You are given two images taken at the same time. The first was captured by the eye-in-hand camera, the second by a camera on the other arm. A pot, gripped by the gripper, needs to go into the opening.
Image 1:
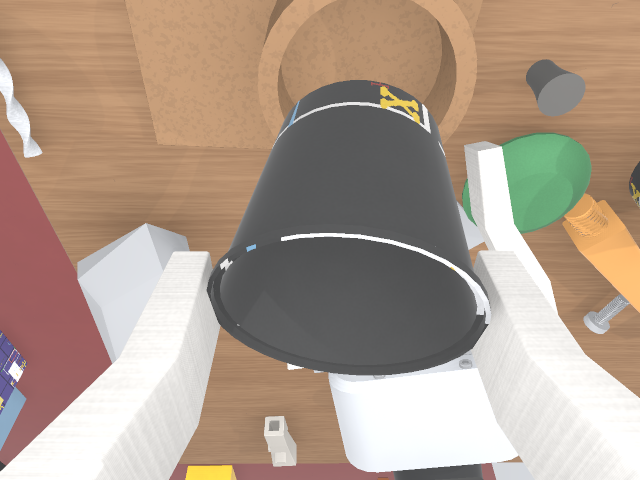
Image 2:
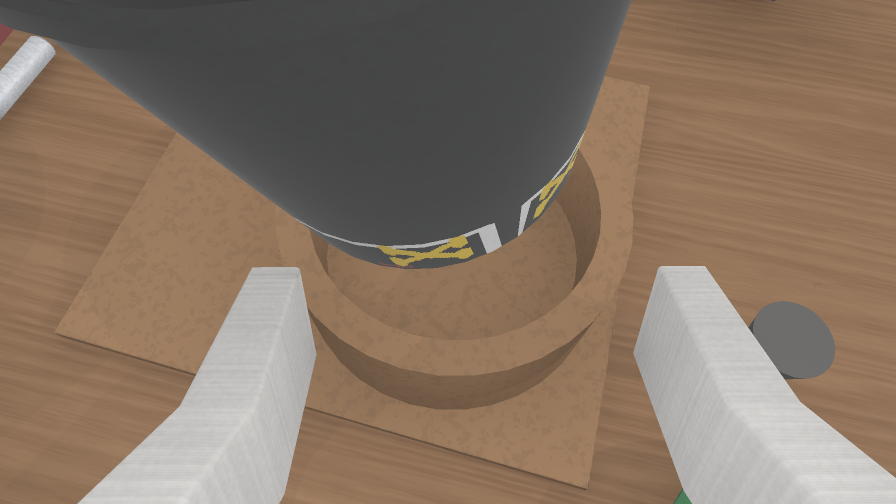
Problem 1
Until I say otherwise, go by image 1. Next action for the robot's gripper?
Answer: Tilt the pot's rear end 9° right and 6° to the near side, pivoting on its leading end. Shift the pot 6 mm right. Then push it straight in.
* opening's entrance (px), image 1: (366, 91)
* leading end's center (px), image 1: (358, 152)
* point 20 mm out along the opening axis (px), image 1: (372, 119)
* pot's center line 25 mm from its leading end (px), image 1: (353, 212)
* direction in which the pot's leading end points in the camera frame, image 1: [0.11, -0.78, 0.62]
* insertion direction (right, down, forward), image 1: [-0.01, -0.69, 0.73]
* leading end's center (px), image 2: (424, 124)
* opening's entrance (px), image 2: (455, 199)
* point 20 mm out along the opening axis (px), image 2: (458, 142)
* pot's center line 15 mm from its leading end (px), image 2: (406, 64)
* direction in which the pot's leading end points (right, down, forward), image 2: [0.13, 0.34, 0.93]
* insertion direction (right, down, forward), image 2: [-0.02, 0.44, 0.90]
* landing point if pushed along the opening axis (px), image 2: (427, 218)
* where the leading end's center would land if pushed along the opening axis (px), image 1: (351, 106)
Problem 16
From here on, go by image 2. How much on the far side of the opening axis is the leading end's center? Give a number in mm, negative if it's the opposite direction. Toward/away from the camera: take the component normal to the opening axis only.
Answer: -5
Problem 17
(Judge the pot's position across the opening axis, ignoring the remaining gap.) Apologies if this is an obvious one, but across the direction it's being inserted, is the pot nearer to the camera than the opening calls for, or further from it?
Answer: nearer
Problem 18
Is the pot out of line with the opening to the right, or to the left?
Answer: left
